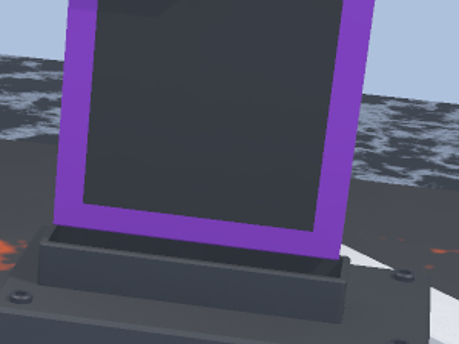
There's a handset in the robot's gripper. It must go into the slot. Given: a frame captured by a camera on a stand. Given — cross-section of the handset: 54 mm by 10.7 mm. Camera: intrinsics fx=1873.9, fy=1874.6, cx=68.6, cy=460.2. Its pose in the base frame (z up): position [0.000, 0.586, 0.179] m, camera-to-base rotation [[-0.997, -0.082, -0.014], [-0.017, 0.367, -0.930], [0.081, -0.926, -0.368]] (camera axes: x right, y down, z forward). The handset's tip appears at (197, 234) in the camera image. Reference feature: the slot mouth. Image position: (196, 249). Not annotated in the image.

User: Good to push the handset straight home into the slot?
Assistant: Yes. It's lined up and straight, so push it straight in.

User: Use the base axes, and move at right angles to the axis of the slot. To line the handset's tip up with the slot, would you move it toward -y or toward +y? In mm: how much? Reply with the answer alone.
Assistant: 0.0 mm

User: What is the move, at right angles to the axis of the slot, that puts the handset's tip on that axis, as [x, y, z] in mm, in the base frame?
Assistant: [0.0, 0.0, 0.0]

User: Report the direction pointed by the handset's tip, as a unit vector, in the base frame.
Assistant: [-0.01, -0.07, -1.00]

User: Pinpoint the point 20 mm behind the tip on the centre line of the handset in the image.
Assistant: (208, 131)

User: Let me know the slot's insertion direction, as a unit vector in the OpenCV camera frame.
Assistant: [-0.07, 0.90, 0.43]

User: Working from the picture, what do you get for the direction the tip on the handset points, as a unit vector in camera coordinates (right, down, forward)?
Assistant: [-0.07, 0.90, 0.43]

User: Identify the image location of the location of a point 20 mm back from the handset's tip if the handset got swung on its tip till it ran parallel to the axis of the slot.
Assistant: (208, 131)

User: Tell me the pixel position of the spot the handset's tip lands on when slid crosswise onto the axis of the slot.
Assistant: (197, 234)

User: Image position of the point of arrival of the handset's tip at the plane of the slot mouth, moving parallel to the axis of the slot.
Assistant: (196, 249)
